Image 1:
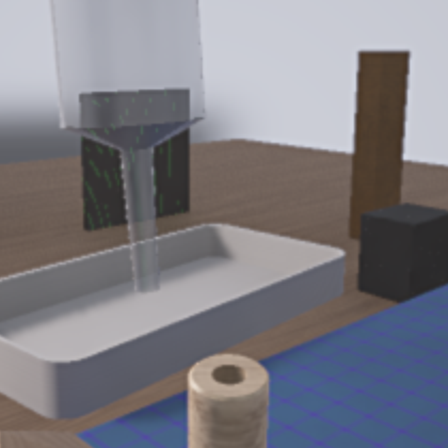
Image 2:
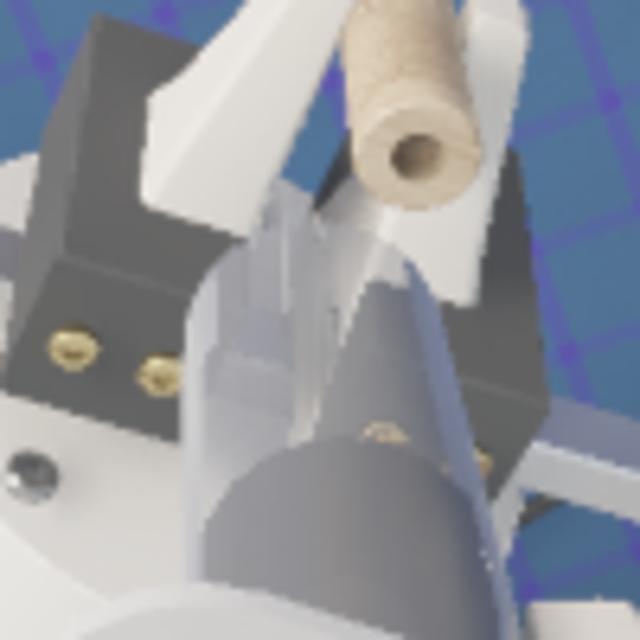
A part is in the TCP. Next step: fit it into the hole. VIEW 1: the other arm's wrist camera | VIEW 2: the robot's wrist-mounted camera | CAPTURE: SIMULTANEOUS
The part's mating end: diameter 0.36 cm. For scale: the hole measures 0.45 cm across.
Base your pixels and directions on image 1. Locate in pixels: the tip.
(147, 289)
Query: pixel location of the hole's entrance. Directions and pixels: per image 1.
(229, 374)
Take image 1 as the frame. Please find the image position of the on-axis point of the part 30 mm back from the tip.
(126, 28)
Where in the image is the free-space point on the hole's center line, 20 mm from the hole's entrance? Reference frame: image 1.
(232, 227)
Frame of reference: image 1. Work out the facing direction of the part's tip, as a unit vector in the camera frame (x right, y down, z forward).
[0.07, 0.98, 0.17]
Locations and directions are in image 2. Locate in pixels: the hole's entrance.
(419, 158)
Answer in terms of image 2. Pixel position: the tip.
(300, 224)
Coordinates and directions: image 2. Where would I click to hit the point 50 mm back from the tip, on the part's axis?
(345, 612)
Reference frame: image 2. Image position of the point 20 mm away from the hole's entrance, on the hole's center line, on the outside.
(443, 313)
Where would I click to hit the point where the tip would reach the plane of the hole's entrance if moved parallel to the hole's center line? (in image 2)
(294, 132)
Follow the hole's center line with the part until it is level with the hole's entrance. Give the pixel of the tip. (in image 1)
(149, 380)
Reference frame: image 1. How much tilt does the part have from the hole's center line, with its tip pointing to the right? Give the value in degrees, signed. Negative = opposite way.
+4
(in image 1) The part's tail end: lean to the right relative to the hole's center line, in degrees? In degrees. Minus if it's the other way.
-4
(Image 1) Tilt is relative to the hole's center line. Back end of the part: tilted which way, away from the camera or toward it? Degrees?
Away from the camera, 11°
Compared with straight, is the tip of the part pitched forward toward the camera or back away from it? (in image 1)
The tip is pitched forward toward the camera.
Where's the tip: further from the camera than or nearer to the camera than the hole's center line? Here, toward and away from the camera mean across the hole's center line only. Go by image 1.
nearer
